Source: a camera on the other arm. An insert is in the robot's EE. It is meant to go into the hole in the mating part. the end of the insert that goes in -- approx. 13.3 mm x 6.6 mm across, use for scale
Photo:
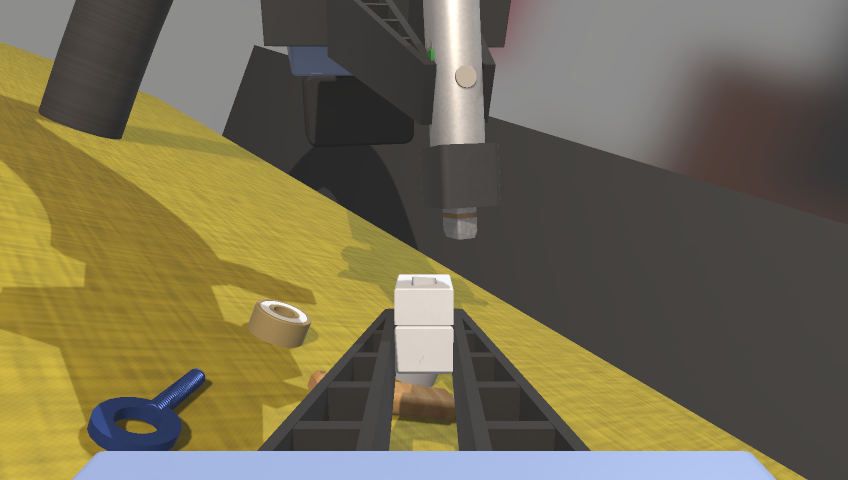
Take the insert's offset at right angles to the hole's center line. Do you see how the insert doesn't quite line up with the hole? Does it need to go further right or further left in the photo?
It needs to go further left.
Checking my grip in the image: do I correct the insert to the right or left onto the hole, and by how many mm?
Left, 10.6 mm
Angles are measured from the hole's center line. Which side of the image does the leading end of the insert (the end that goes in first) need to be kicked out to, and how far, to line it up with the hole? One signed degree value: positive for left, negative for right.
3°
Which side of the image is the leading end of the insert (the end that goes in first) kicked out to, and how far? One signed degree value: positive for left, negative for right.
-3°
